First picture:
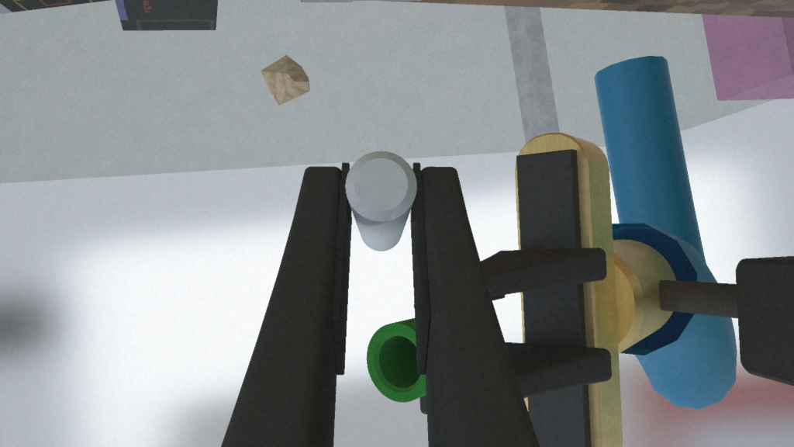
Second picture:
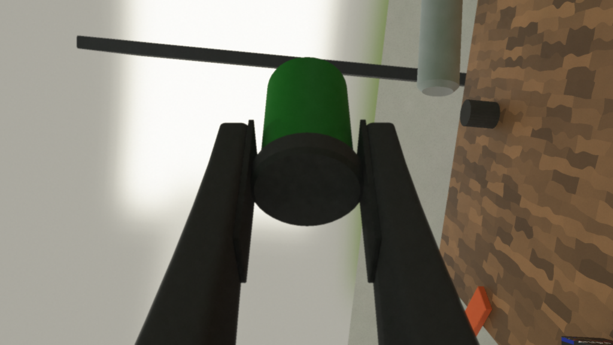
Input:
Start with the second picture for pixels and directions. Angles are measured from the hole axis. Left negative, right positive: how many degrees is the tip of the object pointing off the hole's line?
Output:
-12°
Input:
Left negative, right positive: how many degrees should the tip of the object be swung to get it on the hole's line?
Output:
12°
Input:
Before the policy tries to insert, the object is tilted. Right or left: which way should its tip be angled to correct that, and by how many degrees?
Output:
Right, 12 degrees
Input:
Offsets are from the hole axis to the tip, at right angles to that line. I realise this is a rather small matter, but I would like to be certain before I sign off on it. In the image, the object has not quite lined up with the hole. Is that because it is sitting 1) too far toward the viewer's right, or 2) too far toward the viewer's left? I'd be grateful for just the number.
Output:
1
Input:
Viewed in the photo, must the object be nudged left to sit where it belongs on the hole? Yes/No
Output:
Yes
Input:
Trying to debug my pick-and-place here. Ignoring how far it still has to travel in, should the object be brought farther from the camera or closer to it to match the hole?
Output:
Closer
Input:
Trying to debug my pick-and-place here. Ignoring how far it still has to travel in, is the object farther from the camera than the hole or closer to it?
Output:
Farther
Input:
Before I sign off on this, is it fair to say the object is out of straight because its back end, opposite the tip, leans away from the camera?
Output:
No
